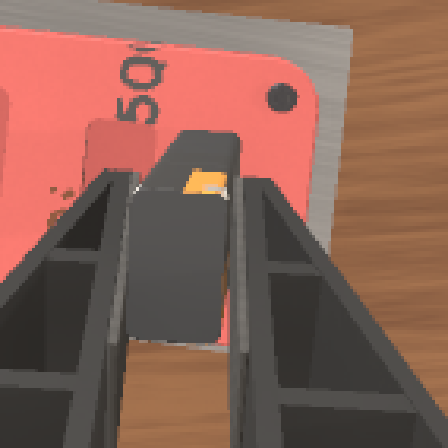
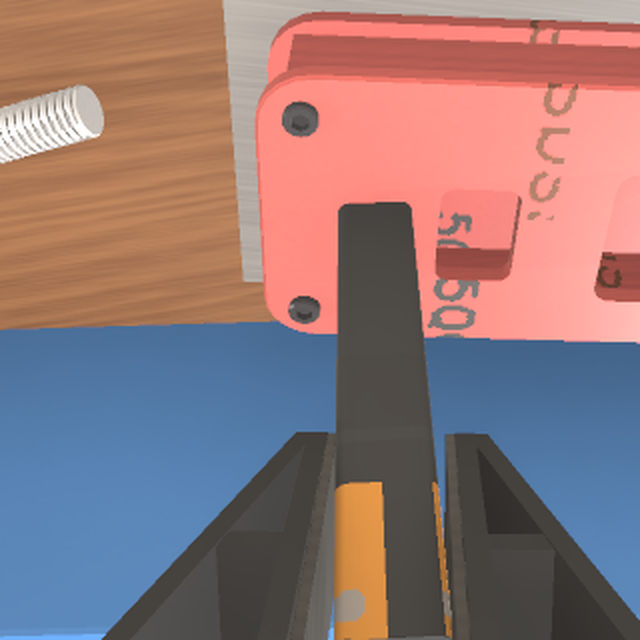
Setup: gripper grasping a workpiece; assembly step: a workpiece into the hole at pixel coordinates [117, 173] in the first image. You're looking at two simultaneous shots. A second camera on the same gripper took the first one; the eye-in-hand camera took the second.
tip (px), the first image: [206, 181]
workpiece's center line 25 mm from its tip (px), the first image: [195, 212]
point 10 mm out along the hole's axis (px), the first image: [110, 183]
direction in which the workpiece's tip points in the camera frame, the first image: [0.11, -0.03, 0.99]
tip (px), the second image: [376, 246]
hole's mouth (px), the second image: [476, 237]
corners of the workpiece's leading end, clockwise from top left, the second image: [337, 203], [411, 200], [411, 286], [342, 288]
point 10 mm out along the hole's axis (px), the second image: [483, 291]
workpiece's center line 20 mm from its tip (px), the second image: [381, 366]
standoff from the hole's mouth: 1.6 mm
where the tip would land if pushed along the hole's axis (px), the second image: [376, 237]
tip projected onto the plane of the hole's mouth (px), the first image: [207, 179]
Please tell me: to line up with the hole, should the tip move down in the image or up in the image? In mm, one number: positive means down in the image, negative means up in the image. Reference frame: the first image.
-0.7
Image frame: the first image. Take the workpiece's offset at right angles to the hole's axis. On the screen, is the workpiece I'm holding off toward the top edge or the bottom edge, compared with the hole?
bottom
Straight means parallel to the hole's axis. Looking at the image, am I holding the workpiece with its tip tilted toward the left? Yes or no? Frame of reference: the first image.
No
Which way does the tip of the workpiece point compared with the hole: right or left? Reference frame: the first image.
Right
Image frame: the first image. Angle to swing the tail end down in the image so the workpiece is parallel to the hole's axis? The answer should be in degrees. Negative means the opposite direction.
0
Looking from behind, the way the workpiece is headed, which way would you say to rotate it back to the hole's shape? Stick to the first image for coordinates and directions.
Clockwise.
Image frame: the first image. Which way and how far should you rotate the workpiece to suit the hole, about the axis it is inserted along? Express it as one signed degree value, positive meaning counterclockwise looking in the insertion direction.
-3°
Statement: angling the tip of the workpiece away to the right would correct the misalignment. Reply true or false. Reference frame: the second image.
true
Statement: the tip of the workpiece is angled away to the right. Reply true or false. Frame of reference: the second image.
false
